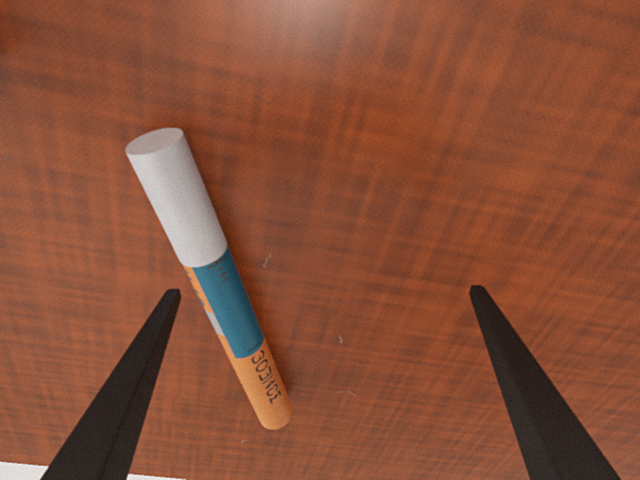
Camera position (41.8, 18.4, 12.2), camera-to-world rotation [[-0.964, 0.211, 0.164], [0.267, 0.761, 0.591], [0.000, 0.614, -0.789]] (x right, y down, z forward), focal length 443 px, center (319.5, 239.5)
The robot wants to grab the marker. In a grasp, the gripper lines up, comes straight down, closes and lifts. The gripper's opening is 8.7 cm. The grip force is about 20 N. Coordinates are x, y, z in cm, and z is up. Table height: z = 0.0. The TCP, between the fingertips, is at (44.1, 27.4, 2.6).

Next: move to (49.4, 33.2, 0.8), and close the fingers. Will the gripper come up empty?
No.

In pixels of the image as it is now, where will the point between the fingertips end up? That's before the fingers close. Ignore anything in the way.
(240, 378)

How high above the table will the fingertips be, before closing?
0.8 cm

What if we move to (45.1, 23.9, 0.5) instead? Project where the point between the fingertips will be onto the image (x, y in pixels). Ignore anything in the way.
(261, 164)

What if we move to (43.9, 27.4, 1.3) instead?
(330, 260)
